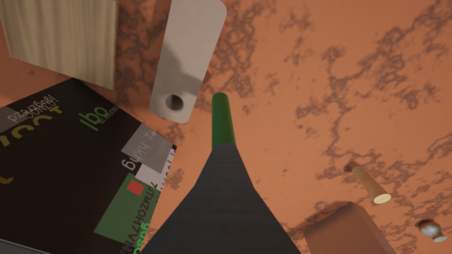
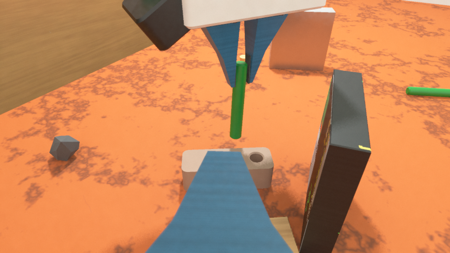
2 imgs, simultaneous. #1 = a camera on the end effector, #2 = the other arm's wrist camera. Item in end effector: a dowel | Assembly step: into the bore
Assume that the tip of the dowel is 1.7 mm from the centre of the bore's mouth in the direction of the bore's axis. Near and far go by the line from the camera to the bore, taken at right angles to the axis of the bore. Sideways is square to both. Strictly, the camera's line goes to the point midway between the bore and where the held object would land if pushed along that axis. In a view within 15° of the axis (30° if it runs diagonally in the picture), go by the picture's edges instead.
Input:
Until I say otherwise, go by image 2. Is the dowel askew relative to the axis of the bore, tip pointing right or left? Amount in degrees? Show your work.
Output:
Tip at [235, 136]
50 mm back along its center line: [239, 84]
If it were straight, that would be at [237, 86]
The difference has a component of 1.7 px right
At about 1.26 px/mm, that's 1.7 / 1.26 = 1.3 mm
Its rear end leans asin(1.3 / 50) = 1° that way, so its tip points left
Final answer: Left, 1°
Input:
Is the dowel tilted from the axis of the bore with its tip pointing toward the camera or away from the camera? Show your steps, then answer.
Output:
If it were straight, the dowel would be seen about 52° from end-on
It's seen about 57° from end-on
Its rear end leans 57 - 52 = 5° away from the camera, so its tip points toward the camera
Final answer: Toward
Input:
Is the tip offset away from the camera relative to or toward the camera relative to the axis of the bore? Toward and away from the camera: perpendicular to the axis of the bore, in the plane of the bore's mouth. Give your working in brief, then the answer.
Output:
Image 2: tip at [235, 136], bore at [256, 157]
Image 1: tip at [220, 99], bore at [173, 103]
Let g be the gap along the axis, d the offset away from image 2's camera, and s the offset to the right in image 2
s ≈ -18.9 mm
In image 2 it looks 15.6 mm out along the axis: 0.75 g + 0.66 d + 0.03 s = 15.6
In image 1 it looks 22.2 mm across the axis (right is positive): 1.0 d + 0.03 s = 22.2
Solving: g = 1.5 mm, d = 22.8 mm
Final answer: Away
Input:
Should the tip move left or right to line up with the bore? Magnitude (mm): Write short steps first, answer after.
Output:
Tip at [235, 136], bore at [256, 157]
Gap along the axis ≈ 1.7 mm
Pushed straight in, it lands at [235, 138]
Its miss has a component of 22.2 px left
Scale that way ≈ 1.17 px/mm
Offset = 22.2 / 1.17 = 19.0 mm
Final answer: Right, 19.0 mm
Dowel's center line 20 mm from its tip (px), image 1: [221, 116]
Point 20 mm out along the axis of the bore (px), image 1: [164, 119]
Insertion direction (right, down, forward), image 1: [-0.01, -0.54, 0.84]
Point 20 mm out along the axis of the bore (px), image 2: [258, 137]
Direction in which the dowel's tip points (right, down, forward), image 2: [-0.04, 0.86, 0.52]
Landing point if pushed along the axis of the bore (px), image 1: [220, 97]
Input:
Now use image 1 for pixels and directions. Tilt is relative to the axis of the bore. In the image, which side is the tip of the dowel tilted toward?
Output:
Left
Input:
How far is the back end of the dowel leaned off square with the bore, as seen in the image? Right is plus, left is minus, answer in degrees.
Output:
5°
